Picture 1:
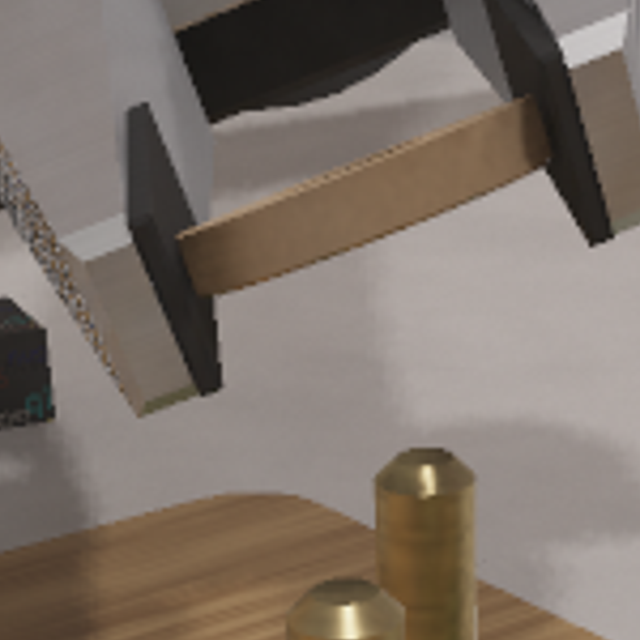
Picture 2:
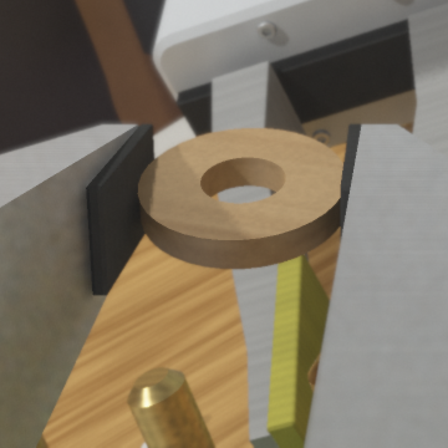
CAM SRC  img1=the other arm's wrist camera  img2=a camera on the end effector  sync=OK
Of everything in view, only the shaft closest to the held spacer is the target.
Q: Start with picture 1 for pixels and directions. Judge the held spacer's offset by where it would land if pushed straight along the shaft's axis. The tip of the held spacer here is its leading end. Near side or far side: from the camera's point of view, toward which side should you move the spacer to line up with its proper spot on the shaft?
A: Near side

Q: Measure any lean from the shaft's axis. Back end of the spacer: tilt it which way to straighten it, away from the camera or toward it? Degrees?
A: Toward the camera, 9.9°

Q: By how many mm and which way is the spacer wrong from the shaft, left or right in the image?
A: 3 mm right

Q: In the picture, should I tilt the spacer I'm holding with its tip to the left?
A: Yes
